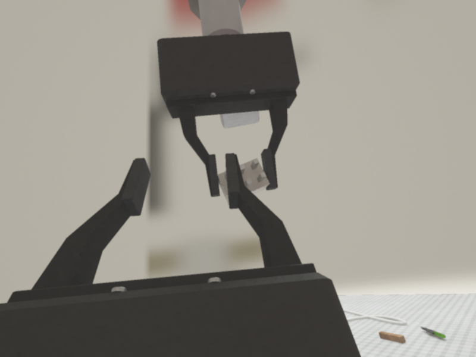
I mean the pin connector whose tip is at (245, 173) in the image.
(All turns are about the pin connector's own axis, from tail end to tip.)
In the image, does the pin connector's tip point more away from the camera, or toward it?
Toward
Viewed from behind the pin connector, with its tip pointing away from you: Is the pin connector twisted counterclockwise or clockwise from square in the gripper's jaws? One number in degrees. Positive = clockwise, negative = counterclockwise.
17
